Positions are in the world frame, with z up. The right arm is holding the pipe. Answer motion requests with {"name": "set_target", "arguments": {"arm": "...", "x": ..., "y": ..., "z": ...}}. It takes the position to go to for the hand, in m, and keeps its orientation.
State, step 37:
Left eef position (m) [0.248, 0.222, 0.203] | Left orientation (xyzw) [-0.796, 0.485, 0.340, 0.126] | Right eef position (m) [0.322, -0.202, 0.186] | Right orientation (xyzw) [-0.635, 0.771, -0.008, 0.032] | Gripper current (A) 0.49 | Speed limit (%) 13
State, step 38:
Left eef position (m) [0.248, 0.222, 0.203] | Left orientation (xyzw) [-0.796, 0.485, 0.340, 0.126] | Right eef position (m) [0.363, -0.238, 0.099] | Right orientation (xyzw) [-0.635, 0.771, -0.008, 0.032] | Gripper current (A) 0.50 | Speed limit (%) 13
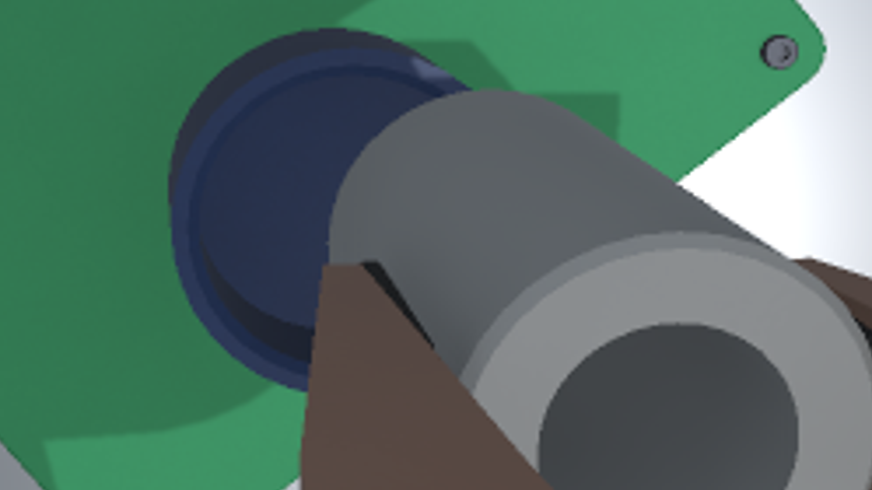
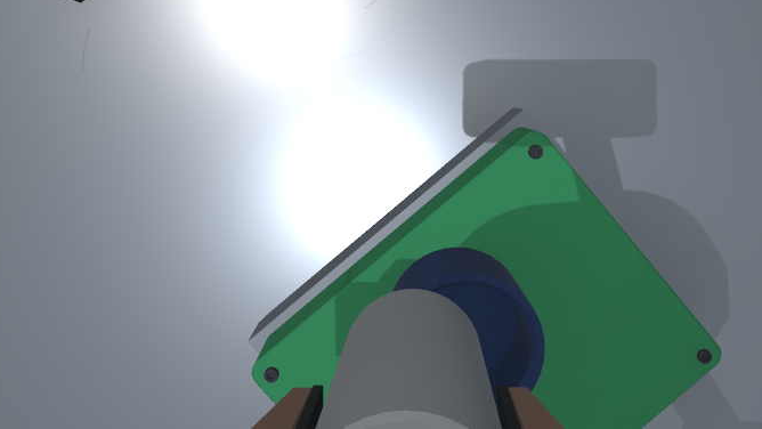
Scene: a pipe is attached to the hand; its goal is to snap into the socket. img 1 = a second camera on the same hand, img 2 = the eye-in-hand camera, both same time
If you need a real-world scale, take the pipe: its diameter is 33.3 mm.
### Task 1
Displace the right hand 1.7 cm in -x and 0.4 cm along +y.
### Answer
{"name": "set_target", "arguments": {"arm": "right", "x": 0.346, "y": -0.234, "z": 0.099}}
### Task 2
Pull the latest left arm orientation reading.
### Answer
[-0.796, 0.485, 0.340, 0.126]
